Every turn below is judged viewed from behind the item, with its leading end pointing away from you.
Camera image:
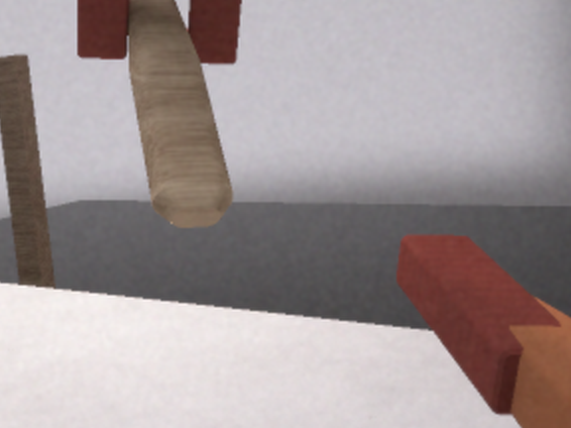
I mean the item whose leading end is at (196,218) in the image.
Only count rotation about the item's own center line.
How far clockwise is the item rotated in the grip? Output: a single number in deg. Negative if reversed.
-4.3
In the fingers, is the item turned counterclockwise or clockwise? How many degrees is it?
4.3° counterclockwise
